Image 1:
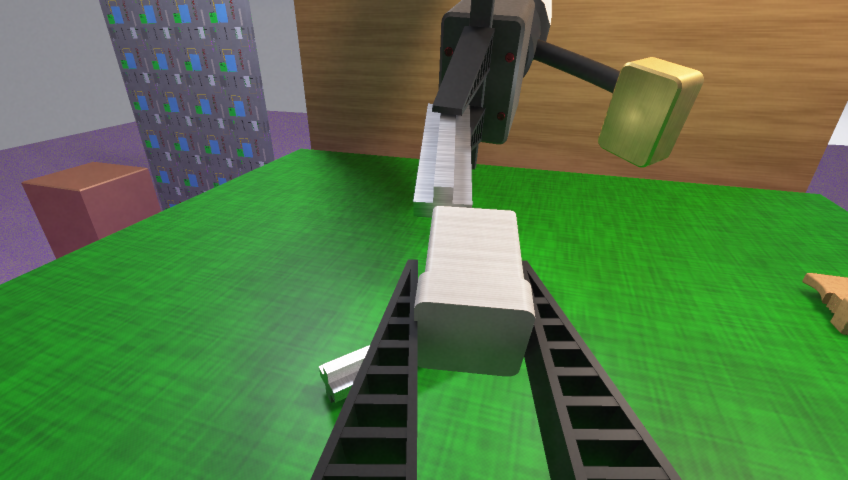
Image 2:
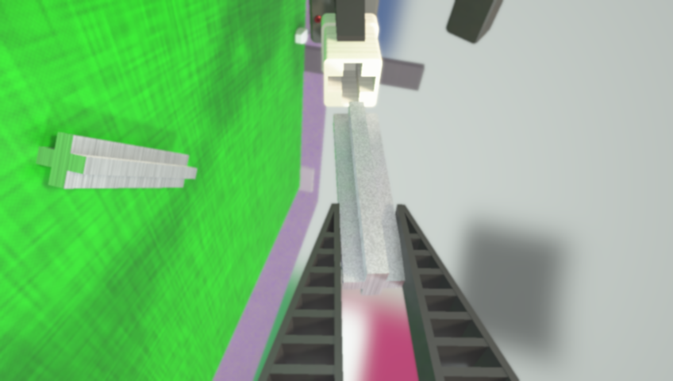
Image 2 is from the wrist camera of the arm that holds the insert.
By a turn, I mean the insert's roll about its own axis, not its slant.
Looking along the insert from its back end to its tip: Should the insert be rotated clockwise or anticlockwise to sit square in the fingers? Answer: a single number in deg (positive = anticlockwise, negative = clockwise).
0

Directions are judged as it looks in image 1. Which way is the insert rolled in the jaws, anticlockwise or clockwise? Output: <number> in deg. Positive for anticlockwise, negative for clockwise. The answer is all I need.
0

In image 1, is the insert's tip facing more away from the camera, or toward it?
Toward
